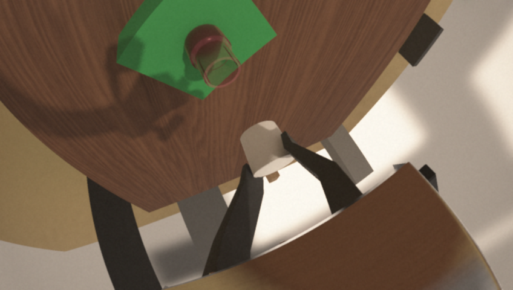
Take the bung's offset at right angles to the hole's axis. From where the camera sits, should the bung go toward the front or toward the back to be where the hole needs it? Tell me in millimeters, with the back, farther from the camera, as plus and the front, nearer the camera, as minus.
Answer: +2.4 mm
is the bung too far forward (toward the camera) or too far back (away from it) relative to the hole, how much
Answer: too far forward, 2.4 mm
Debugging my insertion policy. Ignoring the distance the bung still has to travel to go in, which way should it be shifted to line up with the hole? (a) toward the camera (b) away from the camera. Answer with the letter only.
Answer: b
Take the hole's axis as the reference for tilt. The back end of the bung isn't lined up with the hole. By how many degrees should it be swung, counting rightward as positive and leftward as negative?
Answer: +3°
